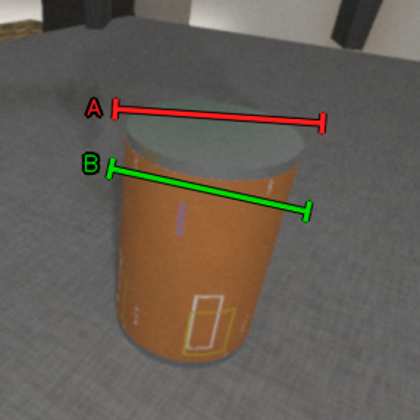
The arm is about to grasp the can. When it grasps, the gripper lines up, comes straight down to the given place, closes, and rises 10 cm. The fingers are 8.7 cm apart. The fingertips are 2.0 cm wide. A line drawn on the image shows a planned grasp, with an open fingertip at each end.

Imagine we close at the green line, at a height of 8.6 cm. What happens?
It's held firmly, and lifts cleanly.
